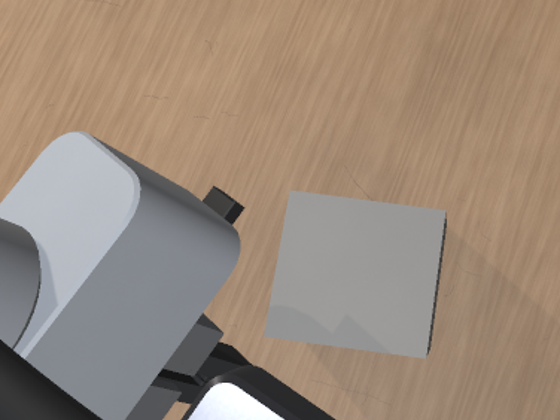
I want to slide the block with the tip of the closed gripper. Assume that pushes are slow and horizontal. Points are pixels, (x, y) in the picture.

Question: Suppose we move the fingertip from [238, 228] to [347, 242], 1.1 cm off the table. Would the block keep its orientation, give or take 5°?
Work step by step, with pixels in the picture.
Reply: In the picture, it goes mostly right.
The center of mass is at [365, 275]. Projected to the push's height, it's at [369, 276].
The push's line passes above the center of mass.
Pushing right, above the center of mass, turns it clockwise.
Answer: No
